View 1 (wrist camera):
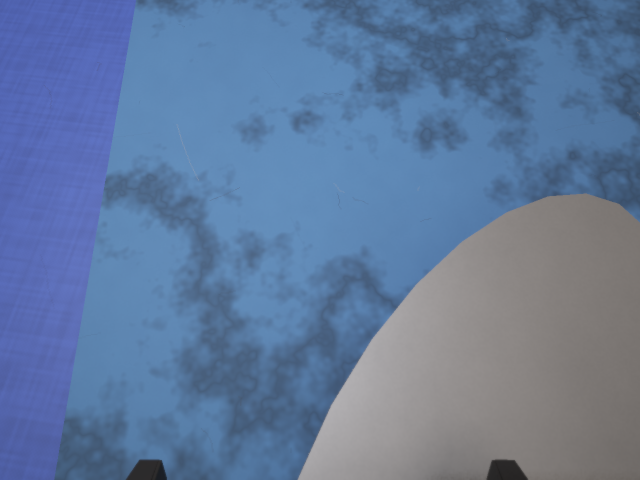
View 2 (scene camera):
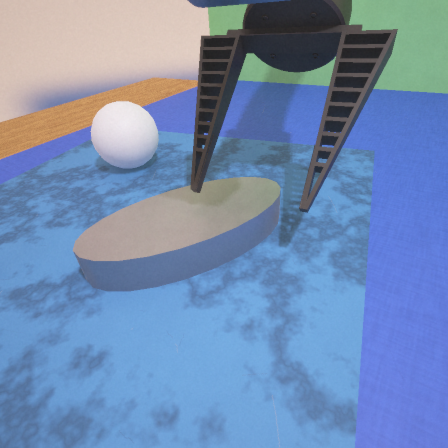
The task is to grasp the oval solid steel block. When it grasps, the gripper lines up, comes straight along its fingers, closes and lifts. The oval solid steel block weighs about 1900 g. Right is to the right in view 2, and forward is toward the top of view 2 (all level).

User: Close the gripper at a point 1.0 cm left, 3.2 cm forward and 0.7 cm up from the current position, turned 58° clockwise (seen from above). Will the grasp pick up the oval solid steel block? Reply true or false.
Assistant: false
